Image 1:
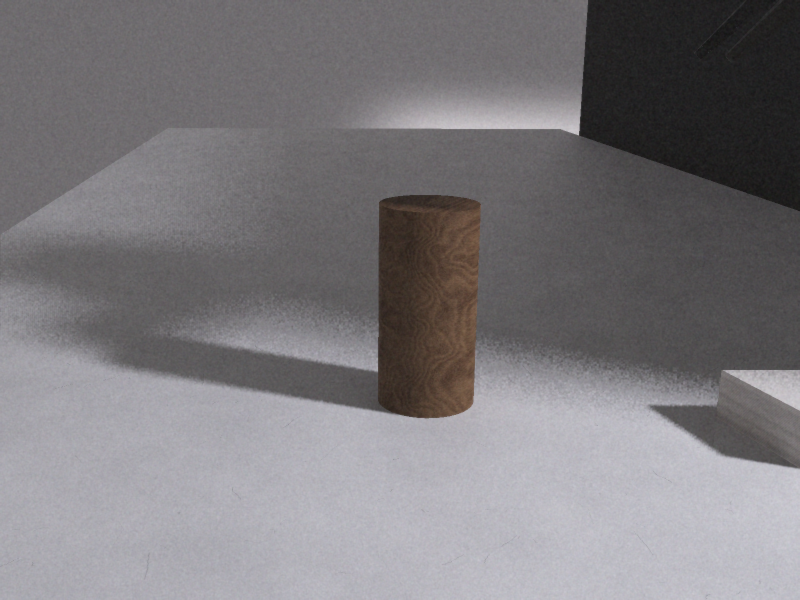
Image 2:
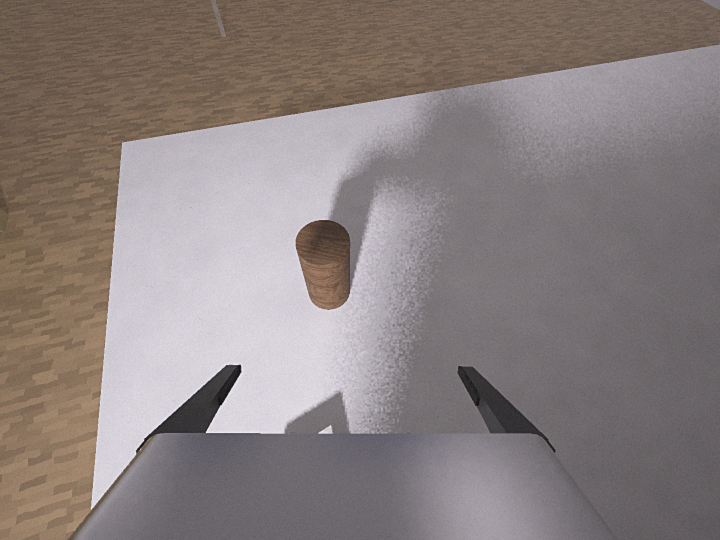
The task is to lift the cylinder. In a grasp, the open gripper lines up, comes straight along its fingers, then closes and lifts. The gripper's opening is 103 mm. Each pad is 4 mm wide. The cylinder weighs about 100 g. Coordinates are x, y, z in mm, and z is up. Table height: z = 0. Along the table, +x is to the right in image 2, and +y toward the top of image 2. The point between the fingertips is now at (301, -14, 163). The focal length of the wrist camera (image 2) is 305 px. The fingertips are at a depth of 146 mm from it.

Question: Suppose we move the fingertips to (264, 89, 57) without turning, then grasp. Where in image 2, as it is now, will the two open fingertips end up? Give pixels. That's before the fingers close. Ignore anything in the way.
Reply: (257, 278) and (366, 280)

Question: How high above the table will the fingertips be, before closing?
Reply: 57 mm

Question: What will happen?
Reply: It slips out as the fingers close.

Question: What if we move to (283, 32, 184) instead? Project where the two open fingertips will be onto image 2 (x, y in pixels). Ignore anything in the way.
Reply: (208, 261) and (418, 264)

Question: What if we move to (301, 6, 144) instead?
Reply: (259, 338) and (441, 339)

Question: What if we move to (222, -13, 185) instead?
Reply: (27, 351) and (283, 353)

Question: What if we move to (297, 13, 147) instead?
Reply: (252, 324) and (434, 326)
